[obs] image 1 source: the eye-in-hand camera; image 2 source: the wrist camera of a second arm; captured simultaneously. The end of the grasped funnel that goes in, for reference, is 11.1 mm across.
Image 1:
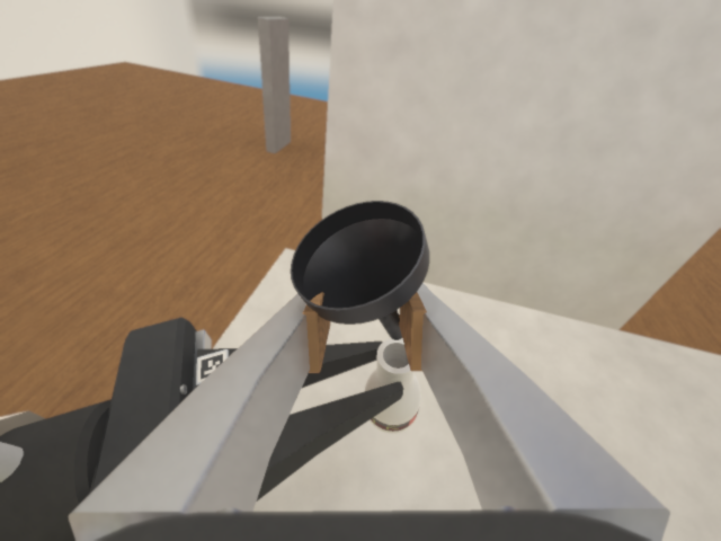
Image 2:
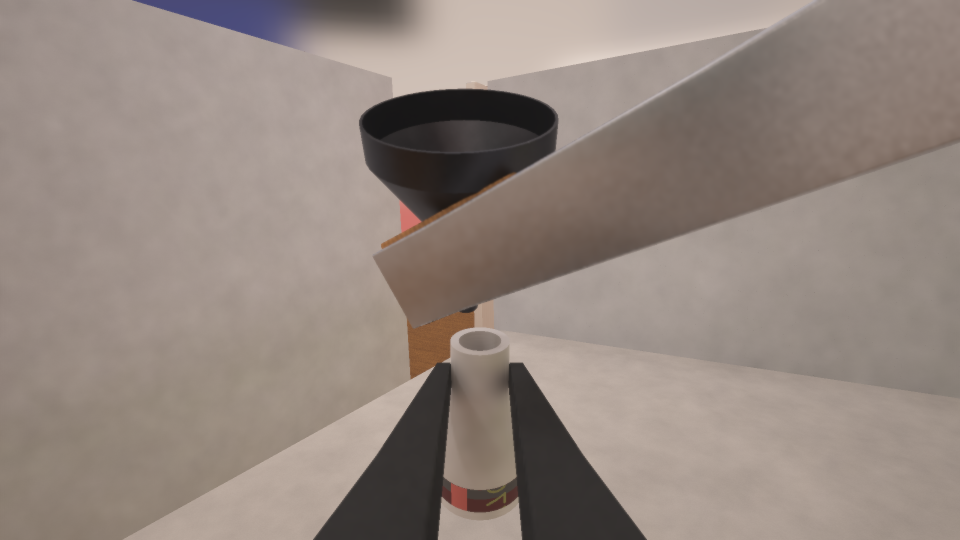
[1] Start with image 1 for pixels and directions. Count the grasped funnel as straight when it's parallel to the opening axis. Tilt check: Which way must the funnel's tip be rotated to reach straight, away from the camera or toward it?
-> The tip must be rotated 9° toward the camera.

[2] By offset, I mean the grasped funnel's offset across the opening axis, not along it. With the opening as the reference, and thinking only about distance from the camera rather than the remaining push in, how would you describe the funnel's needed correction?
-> Closer to the camera

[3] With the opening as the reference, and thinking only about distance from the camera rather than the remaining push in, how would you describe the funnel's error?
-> Further from the camera than the target

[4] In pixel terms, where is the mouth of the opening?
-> [397, 355]

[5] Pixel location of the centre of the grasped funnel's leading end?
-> [397, 332]

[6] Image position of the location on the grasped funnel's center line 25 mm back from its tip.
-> [384, 309]

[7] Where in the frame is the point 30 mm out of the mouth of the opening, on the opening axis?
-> [401, 323]

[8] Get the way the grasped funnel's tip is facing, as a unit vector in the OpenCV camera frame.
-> [0.32, 0.61, 0.73]

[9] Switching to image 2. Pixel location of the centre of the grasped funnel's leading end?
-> [466, 305]

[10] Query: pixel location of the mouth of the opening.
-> [479, 340]

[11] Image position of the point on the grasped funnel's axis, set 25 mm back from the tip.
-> [464, 249]

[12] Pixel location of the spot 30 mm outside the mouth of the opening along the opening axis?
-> [479, 264]

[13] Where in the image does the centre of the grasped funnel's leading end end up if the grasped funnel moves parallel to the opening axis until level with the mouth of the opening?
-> [466, 339]

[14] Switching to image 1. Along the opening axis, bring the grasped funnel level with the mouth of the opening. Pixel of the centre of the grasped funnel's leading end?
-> [395, 346]
